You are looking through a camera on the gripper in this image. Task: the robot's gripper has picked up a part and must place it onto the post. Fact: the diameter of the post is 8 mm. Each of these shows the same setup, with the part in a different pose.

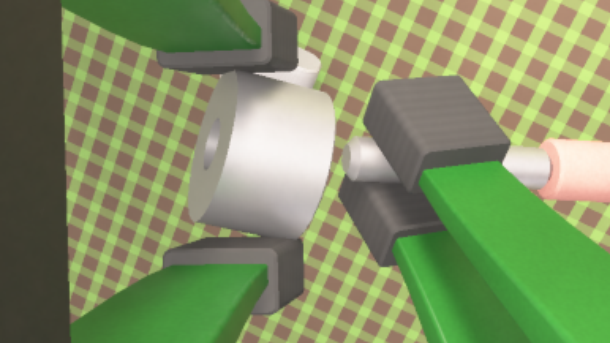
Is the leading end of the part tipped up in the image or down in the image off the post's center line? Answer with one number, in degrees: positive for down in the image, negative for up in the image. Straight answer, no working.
10

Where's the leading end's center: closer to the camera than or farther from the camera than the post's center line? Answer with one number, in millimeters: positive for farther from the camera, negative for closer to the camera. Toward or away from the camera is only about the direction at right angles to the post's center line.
-2.9
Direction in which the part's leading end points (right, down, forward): [0.91, 0.23, 0.35]

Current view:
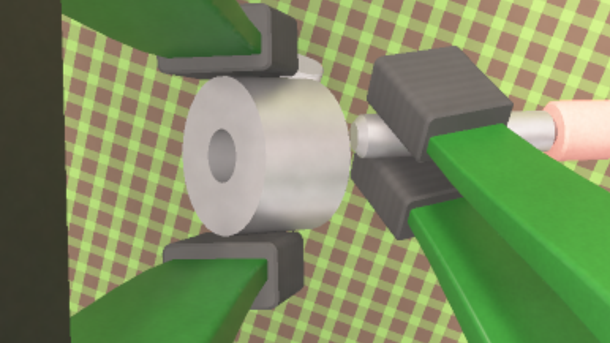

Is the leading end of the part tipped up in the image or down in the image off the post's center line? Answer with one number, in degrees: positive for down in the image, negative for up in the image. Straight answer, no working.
0

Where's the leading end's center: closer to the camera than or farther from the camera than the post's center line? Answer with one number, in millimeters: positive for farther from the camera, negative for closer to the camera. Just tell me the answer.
-2.6
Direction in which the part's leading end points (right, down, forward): [0.77, -0.01, 0.63]

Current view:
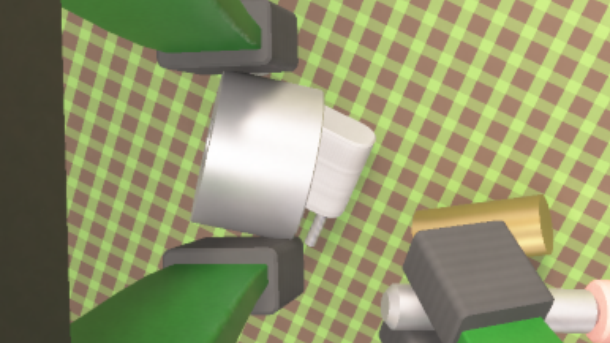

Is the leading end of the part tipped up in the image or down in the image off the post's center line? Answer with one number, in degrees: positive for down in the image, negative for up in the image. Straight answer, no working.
9
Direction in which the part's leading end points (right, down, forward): [0.96, 0.21, 0.18]

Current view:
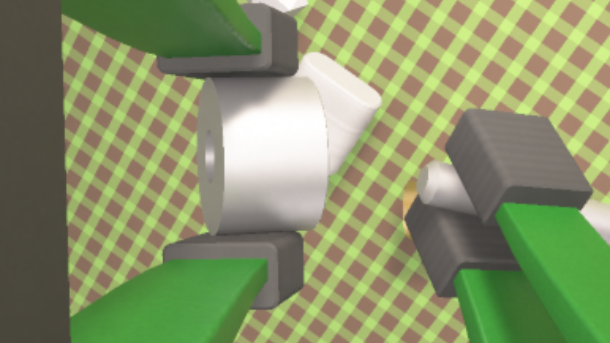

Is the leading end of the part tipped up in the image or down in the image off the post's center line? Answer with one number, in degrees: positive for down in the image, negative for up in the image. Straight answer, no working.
-15

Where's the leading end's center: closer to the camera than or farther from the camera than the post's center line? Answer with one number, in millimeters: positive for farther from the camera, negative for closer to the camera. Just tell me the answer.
3.4
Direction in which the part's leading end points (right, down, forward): [0.95, -0.03, 0.32]

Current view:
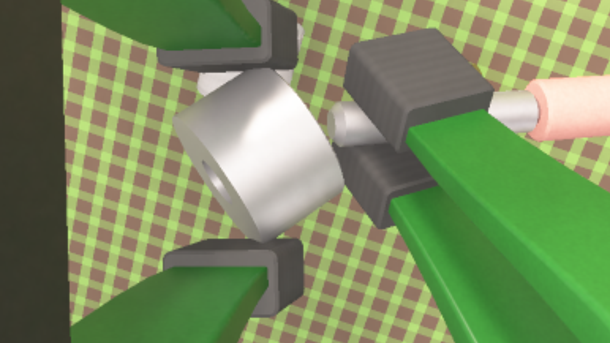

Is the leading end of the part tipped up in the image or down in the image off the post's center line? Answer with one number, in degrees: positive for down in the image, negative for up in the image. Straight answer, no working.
-29

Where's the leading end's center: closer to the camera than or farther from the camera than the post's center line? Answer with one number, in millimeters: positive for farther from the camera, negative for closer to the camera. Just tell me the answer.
-2.1
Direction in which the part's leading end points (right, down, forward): [0.79, -0.54, 0.28]

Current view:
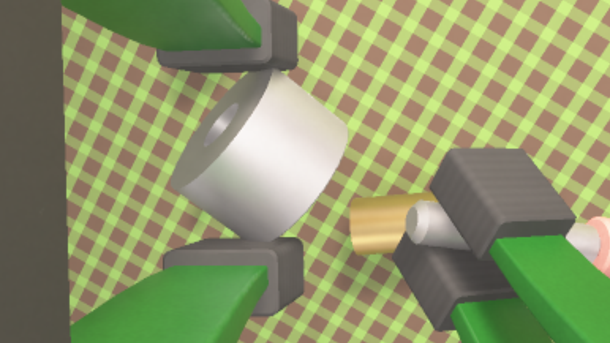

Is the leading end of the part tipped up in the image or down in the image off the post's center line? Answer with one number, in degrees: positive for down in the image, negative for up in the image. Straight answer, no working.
27

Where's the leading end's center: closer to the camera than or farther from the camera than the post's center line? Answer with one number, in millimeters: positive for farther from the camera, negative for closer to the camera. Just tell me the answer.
0.2
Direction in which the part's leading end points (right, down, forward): [0.73, 0.59, 0.34]
